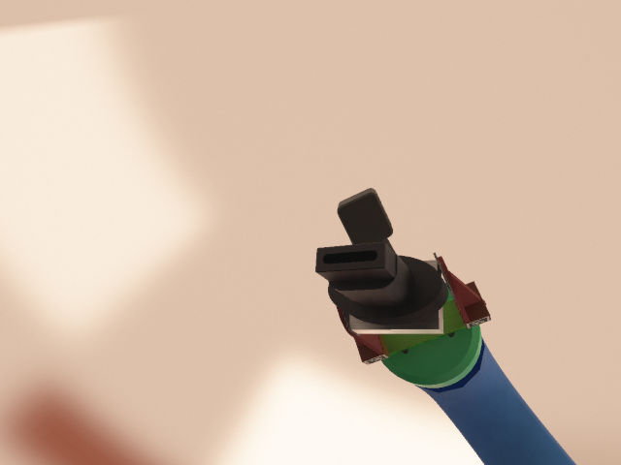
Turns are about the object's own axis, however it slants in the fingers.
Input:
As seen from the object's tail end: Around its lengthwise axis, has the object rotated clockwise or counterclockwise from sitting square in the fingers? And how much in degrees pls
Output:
20.7 deg counterclockwise
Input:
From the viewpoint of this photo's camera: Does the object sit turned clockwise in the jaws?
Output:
yes
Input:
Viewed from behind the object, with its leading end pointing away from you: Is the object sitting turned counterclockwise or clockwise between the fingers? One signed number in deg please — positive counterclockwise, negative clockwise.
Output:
20.7
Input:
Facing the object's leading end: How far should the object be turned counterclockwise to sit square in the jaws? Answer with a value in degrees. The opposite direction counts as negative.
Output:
20.7
